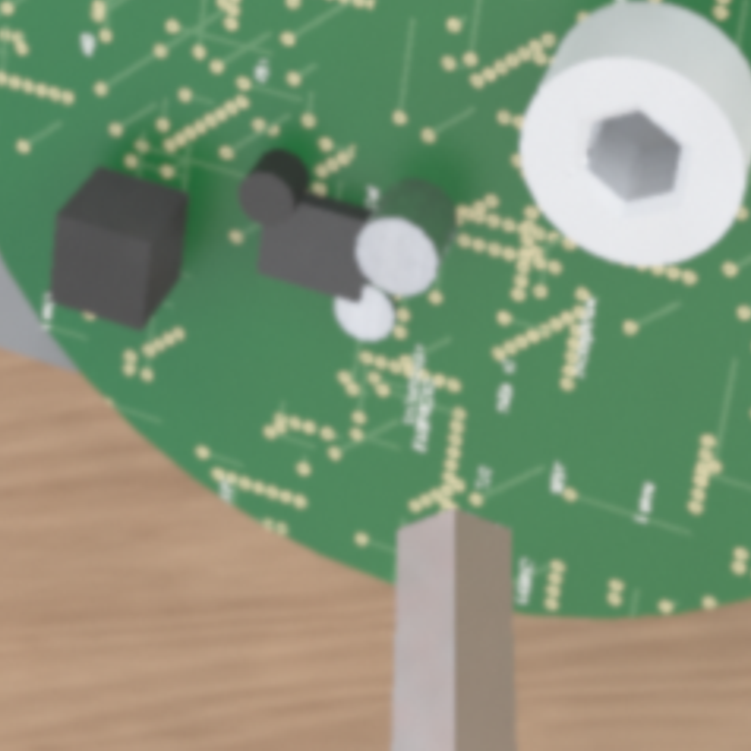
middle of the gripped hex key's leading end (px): [454, 543]
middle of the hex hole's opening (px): [630, 162]
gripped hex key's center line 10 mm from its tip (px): [454, 703]
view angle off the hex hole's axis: 32°
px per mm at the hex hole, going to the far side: 10.5
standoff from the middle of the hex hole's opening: 43.1 mm
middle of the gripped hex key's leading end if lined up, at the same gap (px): [498, 521]
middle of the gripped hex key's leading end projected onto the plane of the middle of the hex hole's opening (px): [596, 182]

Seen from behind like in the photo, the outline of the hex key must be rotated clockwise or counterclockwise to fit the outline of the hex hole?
clockwise

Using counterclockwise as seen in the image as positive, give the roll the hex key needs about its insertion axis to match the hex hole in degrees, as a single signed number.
-6

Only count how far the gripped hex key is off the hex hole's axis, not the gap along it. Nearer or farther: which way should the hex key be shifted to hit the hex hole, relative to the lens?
Nearer

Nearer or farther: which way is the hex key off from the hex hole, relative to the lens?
Farther

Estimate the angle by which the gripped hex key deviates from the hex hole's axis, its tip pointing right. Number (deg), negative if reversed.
-19

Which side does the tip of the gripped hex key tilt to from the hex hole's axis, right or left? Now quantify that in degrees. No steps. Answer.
19° left

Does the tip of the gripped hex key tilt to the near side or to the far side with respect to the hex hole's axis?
near side

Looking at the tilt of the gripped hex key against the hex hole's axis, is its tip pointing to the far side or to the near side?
near side

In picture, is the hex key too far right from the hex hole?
No

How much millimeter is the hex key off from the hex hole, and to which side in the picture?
2.1 mm to the left
